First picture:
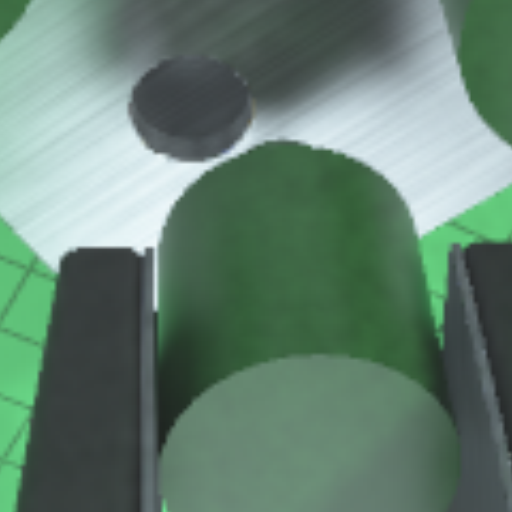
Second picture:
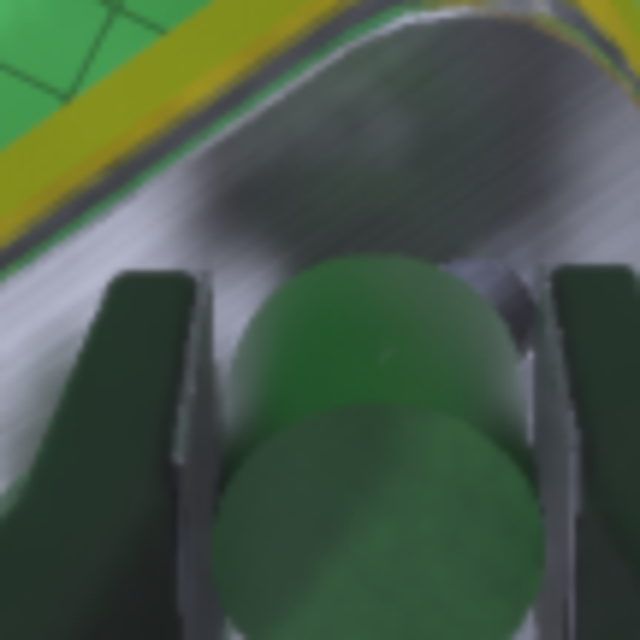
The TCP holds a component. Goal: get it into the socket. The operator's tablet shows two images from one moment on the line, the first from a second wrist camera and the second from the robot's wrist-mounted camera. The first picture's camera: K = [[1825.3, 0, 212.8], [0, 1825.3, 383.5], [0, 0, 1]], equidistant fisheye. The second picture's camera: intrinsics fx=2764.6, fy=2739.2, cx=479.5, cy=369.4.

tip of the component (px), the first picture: (281, 186)
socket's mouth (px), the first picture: (191, 109)
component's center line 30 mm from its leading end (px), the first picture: (309, 458)
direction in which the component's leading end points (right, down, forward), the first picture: [-0.03, -0.63, 0.78]
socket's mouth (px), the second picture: (469, 324)
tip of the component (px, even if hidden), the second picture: (374, 336)
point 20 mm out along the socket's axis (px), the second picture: (482, 446)
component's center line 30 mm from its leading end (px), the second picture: (378, 543)
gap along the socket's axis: 7.5 mm
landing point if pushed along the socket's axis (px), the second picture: (374, 294)
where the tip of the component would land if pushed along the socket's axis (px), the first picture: (275, 133)
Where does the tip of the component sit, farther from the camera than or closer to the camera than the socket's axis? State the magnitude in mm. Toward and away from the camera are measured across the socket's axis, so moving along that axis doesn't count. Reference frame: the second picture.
closer, 2.6 mm
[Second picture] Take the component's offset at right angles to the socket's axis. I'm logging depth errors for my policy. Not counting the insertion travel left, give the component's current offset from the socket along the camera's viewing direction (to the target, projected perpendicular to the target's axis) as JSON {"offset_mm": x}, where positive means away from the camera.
{"offset_mm": -2.6}
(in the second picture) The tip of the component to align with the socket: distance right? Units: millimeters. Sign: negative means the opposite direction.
6.3
